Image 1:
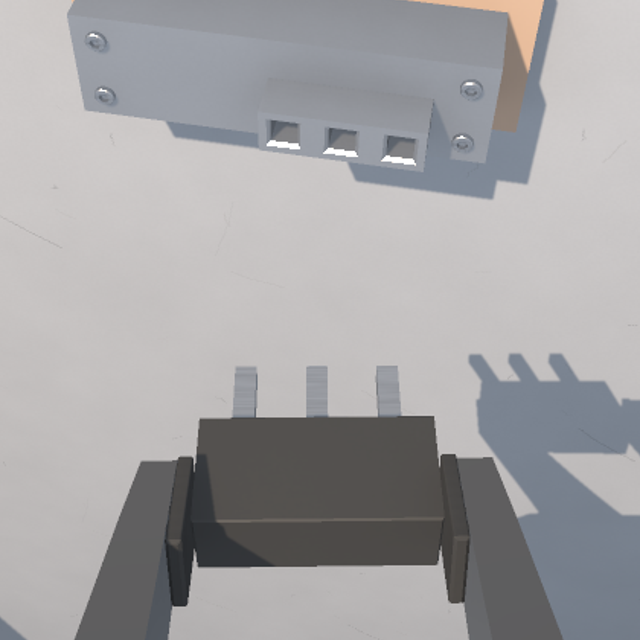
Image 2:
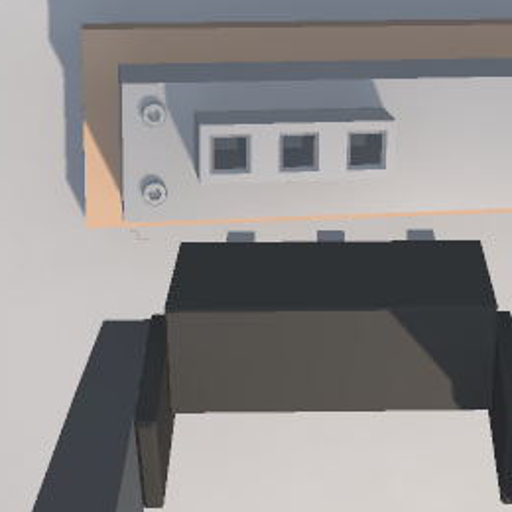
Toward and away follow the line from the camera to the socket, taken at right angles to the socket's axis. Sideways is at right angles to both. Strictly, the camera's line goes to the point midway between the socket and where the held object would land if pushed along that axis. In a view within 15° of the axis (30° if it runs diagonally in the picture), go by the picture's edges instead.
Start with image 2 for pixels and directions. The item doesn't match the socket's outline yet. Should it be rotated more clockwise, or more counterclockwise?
It should be rotated more clockwise.
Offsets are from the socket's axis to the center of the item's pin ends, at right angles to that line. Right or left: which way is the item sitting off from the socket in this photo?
left
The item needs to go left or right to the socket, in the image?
Right
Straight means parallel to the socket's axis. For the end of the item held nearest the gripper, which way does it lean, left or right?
left
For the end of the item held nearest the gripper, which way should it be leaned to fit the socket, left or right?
right
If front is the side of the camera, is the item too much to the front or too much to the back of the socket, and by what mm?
Too much to the front, 3.7 mm.
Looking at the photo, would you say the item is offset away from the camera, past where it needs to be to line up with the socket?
No
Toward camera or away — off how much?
3.7 mm toward the camera.
